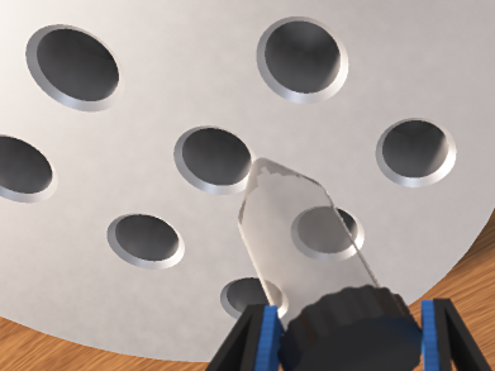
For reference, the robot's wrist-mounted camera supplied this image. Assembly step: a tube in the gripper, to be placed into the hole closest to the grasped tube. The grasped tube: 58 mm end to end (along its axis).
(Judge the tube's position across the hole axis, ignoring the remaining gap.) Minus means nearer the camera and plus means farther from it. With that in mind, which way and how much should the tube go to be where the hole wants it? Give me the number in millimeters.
-1.7 mm
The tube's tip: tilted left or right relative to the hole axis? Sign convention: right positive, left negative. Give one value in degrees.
-21
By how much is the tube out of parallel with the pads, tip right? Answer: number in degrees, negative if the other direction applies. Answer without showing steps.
-21
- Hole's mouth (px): (302, 62)
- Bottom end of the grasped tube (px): (261, 167)
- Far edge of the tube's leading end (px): (260, 176)
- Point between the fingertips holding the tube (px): (350, 318)
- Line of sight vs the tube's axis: 37 deg
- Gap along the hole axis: 46.7 mm
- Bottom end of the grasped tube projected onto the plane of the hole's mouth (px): (280, 63)
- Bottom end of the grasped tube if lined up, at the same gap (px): (289, 165)
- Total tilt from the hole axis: 21 deg
